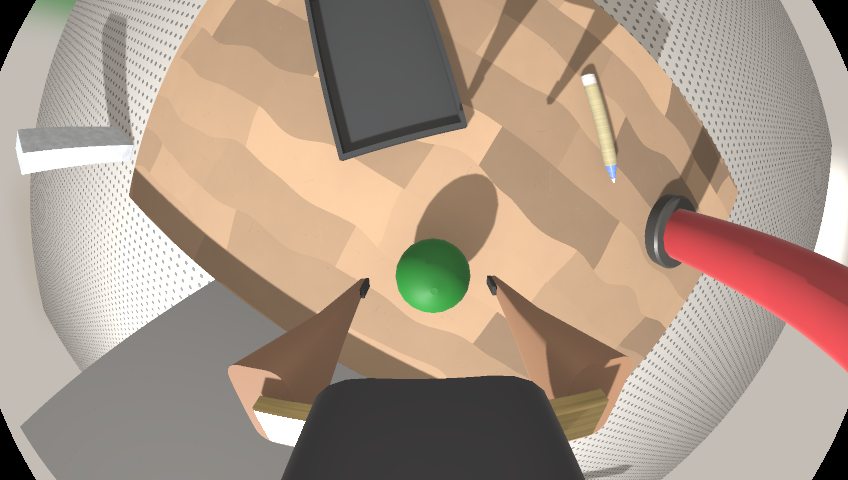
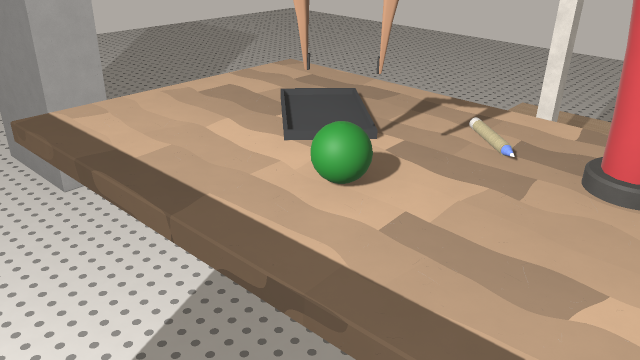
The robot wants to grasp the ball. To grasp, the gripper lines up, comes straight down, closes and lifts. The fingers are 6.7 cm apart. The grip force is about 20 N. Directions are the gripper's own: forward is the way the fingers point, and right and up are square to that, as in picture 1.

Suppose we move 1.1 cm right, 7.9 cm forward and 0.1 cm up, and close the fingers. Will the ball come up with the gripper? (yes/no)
no

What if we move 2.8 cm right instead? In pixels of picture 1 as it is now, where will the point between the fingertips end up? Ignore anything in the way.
(476, 279)

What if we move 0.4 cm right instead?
(435, 281)
